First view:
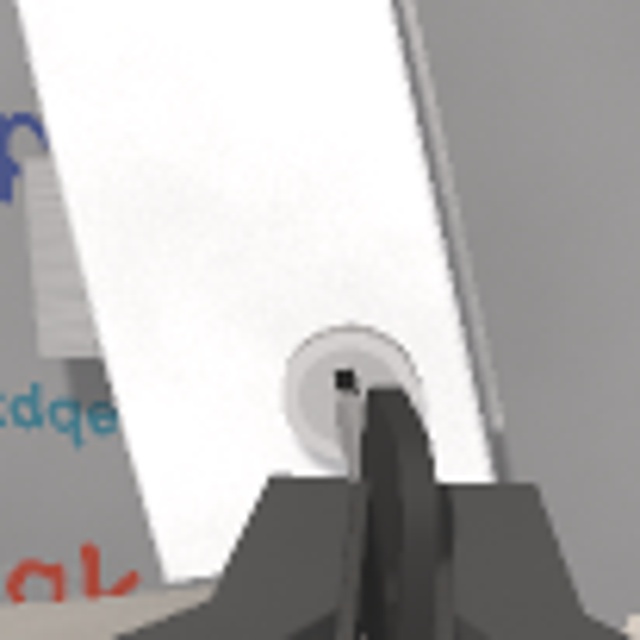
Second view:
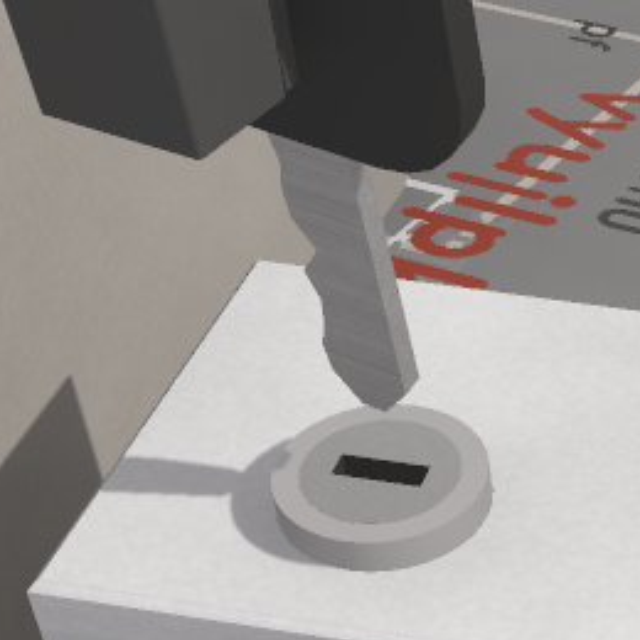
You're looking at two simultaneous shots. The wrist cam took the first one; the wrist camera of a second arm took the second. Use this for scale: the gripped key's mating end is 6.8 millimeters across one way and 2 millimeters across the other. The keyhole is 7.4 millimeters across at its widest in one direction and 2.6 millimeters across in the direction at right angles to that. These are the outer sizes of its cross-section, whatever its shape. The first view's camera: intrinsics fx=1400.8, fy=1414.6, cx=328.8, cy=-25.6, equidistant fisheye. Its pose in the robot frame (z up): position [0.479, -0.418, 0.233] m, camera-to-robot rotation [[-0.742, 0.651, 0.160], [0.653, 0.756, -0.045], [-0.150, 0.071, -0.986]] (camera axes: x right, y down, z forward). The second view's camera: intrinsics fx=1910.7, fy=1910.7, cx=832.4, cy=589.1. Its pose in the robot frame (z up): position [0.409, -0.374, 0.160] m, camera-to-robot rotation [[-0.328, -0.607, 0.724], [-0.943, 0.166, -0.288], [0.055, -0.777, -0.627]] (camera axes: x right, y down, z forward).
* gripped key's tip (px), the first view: [344, 411]
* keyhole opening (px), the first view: [349, 397]
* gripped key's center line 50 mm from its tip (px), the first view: [410, 592]
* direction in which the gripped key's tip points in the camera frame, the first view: [-0.10, -0.01, 0.99]
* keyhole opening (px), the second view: [381, 470]
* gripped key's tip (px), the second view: [381, 399]
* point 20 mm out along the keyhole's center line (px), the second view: [347, 260]
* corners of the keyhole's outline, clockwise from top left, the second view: [341, 454], [430, 466], [420, 487], [330, 474]
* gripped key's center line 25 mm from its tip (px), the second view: [314, 146]
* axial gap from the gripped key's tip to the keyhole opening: 7.4 mm
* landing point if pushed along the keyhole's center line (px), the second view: [392, 472]
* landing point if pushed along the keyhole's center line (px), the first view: [348, 390]
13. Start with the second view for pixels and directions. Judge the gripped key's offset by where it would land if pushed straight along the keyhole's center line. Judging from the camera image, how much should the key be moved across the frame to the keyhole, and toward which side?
0.9 mm toward the left
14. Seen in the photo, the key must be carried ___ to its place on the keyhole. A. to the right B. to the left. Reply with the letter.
B
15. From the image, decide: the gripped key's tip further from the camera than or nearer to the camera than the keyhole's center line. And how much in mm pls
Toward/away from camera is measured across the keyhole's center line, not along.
nearer, 0.4 mm
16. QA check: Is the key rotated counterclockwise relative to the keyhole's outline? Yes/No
No
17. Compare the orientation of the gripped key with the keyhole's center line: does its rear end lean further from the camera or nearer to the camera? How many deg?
nearer, 9°
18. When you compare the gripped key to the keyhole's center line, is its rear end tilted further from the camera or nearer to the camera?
nearer
